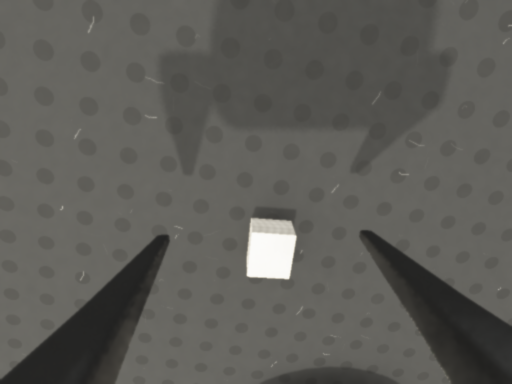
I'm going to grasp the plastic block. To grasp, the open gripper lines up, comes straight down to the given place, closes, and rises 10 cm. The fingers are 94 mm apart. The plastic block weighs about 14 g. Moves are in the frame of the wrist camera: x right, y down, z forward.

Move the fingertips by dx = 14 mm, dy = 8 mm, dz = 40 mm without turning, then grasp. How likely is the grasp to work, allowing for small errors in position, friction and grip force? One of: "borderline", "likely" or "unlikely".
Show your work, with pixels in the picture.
Open fingertips: [210, 241] and [359, 238]
Their height above the table: 11 mm
Way in: clear.
The fingers overlap it by 8 mm from their tips.
Width at the pads: 26 mm
Once gripped, the pads press on it about 10° from head-on.
Weight: about 14 g
Center of mass: [269, 247], 6 mm horizontally from the middle of where it's gripped
The pads can hold that.
Answer: likely

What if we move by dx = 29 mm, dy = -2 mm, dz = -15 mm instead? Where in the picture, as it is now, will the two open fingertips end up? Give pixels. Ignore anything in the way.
[225, 238] and [435, 233]
